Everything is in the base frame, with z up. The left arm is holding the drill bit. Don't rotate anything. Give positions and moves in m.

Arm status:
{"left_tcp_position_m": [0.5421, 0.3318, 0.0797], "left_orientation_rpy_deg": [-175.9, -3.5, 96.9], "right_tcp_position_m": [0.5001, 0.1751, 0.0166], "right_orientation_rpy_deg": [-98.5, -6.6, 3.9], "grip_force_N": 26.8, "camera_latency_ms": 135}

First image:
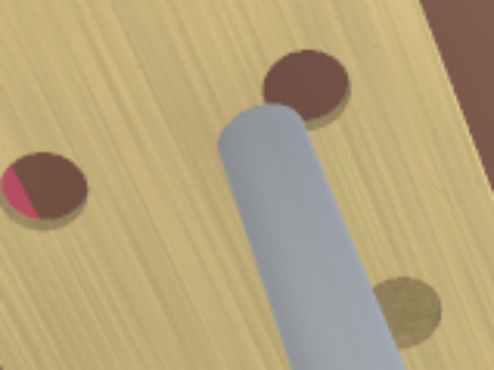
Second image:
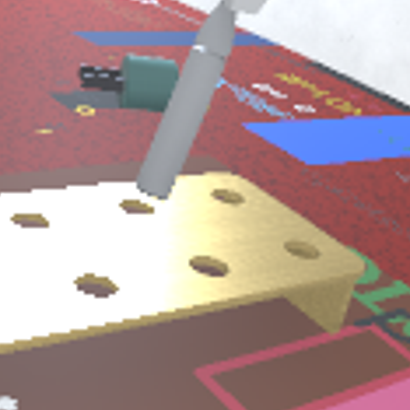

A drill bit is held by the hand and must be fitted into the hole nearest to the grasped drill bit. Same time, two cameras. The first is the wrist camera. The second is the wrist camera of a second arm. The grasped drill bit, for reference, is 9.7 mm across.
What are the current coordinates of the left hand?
[0.5421, 0.3318, 0.0797]

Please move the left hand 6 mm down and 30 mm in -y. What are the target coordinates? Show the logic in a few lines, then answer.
Now at [0.5421, 0.3318, 0.0797]
Move by [0.0000, -0.0300, -0.0060]
x: 0.5421 + 0.0000 = 0.5421
y: 0.3318 - 0.0300 = 0.3018
z: 0.0797 - 0.0060 = 0.0737
=> [0.5421, 0.3018, 0.0737]

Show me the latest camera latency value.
135 ms
